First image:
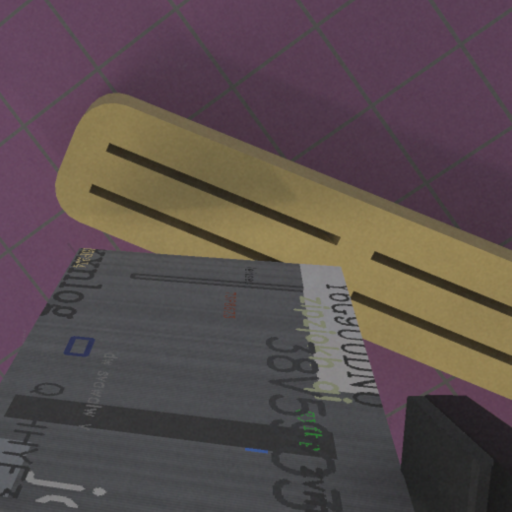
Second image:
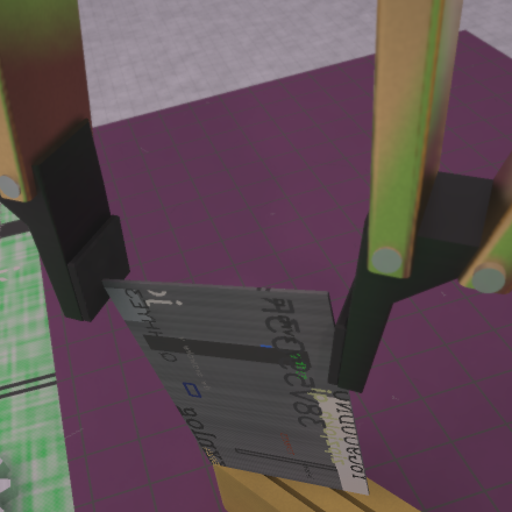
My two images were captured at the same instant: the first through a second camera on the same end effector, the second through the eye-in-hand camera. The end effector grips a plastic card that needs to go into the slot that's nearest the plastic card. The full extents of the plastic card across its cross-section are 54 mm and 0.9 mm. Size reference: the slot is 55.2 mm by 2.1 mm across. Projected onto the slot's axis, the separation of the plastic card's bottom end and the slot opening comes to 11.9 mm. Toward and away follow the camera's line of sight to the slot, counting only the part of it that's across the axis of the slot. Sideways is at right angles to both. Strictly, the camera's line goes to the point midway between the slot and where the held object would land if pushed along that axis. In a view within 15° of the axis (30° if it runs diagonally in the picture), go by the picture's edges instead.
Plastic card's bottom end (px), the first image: (204, 258)
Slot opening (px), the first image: (203, 234)
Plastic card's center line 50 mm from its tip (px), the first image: (187, 375)
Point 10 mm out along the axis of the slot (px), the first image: (207, 245)
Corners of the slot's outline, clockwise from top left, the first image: (93, 184), (319, 276), (314, 285), (89, 192)
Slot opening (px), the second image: (291, 491)
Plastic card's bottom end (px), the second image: (285, 477)
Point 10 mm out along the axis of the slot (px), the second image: (290, 475)
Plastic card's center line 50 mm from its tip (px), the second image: (246, 386)
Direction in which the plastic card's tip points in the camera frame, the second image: [0.28, 0.57, 0.77]
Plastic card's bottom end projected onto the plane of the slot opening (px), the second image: (287, 496)
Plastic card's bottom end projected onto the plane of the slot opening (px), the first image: (200, 244)

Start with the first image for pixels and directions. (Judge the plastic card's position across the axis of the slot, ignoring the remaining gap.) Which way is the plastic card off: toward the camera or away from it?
Away from the camera, 1.9 mm.

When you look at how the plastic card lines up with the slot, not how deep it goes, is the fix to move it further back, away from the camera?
No

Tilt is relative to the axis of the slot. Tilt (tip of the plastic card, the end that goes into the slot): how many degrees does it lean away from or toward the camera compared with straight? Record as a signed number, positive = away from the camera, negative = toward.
-3°

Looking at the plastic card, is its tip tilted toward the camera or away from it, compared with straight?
toward

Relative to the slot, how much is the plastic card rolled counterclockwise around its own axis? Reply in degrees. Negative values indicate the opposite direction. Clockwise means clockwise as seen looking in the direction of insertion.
21

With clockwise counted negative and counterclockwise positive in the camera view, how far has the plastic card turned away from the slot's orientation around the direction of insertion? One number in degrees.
+21°

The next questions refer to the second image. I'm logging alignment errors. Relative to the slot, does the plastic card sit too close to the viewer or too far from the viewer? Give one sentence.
It sits too close to the viewer.

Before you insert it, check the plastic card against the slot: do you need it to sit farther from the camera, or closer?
Farther

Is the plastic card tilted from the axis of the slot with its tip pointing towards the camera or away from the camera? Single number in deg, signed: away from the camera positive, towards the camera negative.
2

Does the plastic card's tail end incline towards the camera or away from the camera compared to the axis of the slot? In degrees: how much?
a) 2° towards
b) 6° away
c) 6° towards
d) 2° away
a
